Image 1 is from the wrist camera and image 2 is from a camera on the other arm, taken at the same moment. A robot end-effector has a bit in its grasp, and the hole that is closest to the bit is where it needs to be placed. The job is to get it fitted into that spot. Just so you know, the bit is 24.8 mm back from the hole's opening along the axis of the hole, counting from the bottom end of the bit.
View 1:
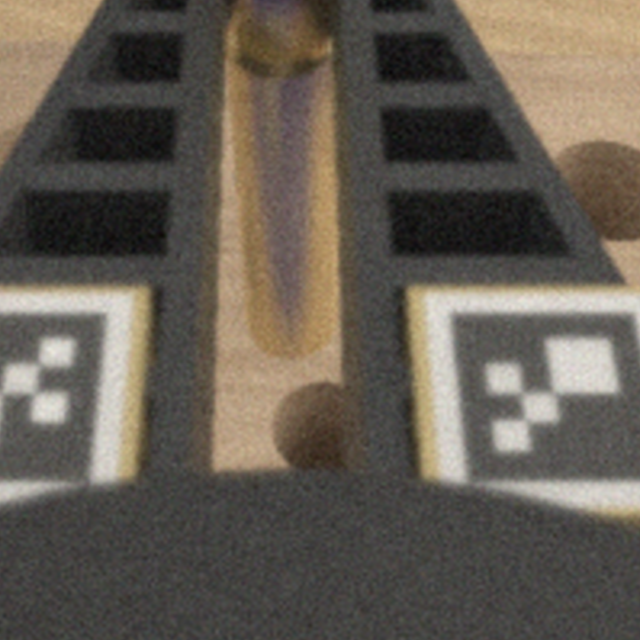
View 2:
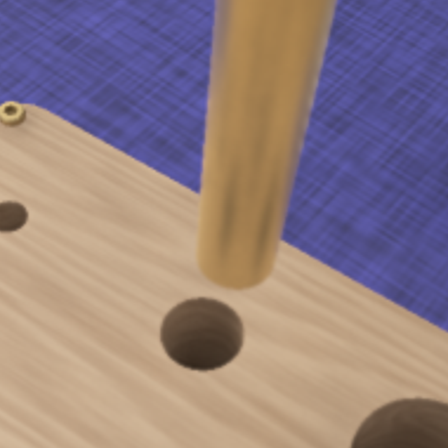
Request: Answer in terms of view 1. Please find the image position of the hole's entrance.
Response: [325, 428]

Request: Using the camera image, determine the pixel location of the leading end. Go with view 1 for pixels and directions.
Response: [291, 324]

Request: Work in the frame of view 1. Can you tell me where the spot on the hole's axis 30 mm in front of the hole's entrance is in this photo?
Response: [330, 295]

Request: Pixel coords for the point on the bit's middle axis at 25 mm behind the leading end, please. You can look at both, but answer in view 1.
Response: [286, 201]

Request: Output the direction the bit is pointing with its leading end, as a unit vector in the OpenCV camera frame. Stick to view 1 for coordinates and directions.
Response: [0.03, 0.74, 0.68]

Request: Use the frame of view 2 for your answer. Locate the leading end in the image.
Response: [234, 261]

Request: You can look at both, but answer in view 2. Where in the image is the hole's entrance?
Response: [202, 333]

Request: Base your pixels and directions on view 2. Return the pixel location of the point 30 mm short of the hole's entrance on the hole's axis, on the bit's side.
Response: [205, 227]

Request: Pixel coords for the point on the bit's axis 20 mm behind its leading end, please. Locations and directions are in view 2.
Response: [250, 164]

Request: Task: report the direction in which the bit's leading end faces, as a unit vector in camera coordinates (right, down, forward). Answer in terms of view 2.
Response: [-0.09, 0.45, 0.89]

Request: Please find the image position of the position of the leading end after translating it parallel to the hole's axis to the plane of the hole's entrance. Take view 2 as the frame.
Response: [227, 343]

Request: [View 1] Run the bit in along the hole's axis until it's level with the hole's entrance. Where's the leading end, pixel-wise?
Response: [290, 432]

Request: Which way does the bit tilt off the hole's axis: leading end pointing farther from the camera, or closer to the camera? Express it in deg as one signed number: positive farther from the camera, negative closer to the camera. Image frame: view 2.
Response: -1

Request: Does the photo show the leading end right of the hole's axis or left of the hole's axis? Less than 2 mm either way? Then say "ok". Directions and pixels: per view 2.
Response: Right

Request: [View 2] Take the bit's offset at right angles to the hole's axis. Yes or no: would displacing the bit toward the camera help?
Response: No

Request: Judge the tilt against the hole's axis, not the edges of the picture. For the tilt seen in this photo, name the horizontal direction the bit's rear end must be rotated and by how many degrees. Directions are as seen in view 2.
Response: Left, 2°

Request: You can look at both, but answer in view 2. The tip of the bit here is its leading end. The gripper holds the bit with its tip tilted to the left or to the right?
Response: The tip is tilted to the left.
